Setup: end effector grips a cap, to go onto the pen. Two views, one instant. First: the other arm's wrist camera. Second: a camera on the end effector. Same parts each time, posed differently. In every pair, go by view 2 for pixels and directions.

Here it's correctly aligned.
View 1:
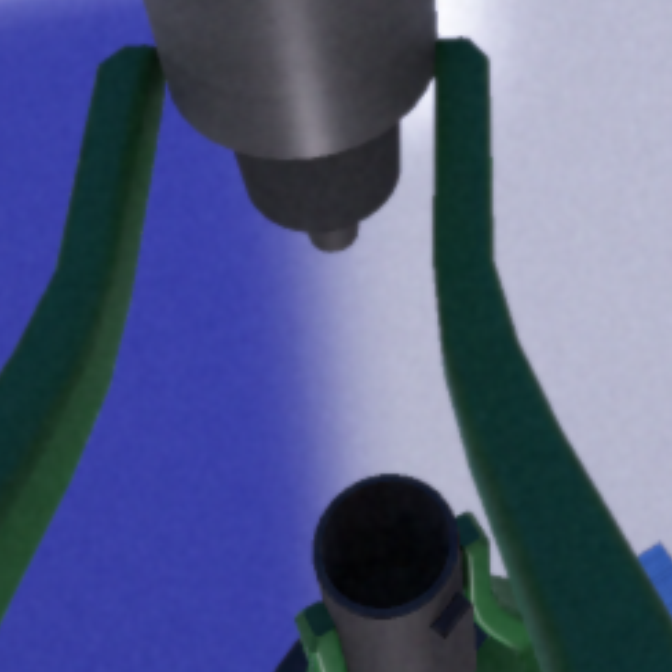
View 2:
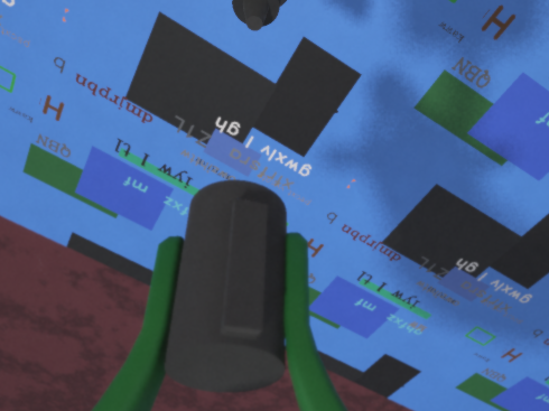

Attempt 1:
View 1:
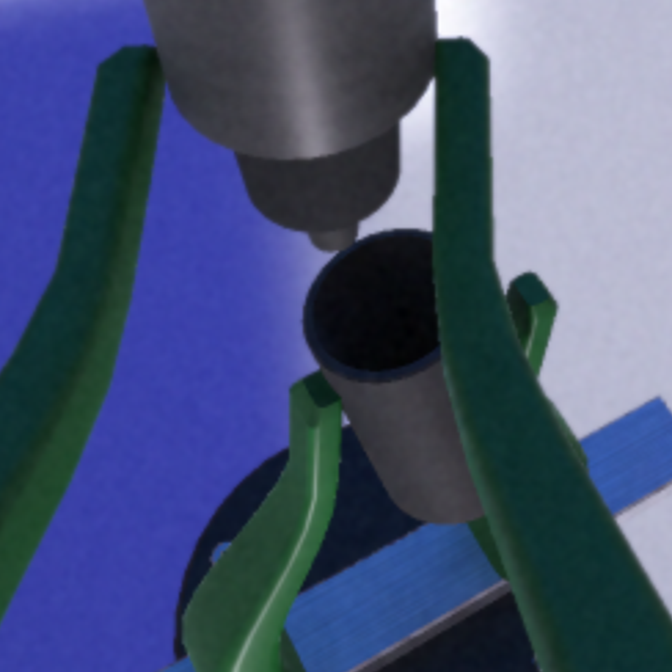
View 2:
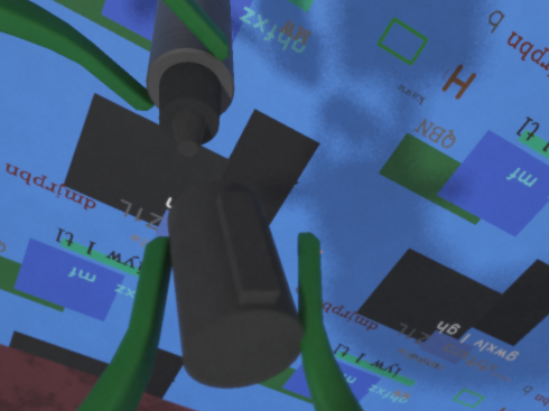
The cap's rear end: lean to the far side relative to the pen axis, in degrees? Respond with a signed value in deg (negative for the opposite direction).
-7
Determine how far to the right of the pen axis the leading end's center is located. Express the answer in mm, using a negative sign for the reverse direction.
+5.8
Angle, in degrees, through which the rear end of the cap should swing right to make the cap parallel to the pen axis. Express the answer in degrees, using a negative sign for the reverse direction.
-7
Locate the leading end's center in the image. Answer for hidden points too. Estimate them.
(216, 218)
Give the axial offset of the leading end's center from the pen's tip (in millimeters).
18.7

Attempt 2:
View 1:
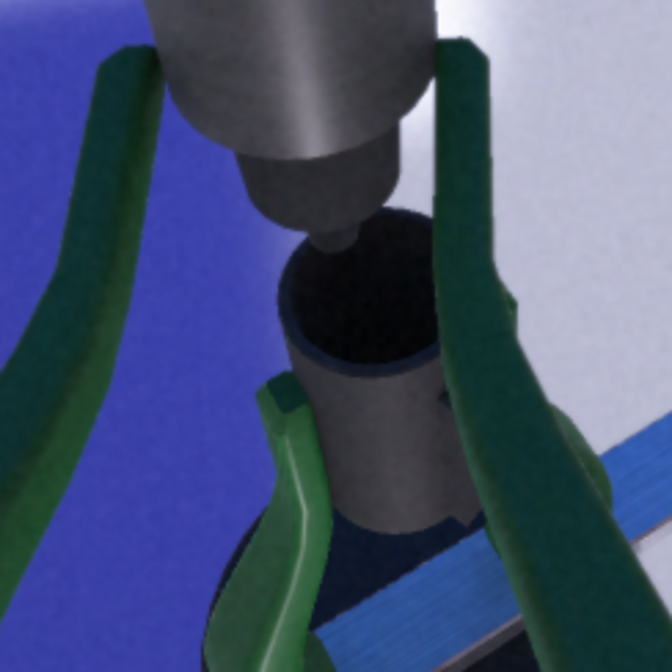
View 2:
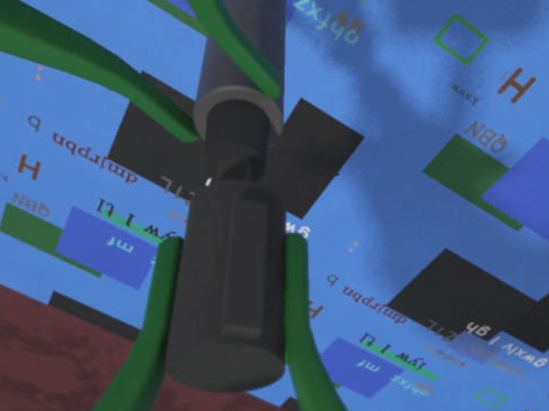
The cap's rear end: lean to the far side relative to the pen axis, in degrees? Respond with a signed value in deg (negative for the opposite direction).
0
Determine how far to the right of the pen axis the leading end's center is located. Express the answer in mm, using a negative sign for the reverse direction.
+1.6
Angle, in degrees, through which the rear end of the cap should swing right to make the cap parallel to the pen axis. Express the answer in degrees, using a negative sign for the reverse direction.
0
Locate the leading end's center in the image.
(238, 211)
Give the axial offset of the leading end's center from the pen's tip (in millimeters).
6.3
